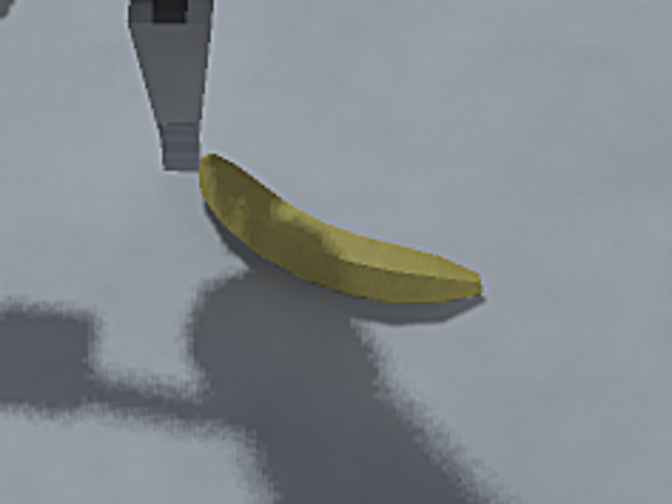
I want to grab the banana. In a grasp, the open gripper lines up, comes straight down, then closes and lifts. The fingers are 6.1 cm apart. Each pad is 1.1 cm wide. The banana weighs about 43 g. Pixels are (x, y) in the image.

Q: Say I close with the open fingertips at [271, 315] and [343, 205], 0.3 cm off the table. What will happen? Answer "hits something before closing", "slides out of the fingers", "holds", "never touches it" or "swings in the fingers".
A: holds
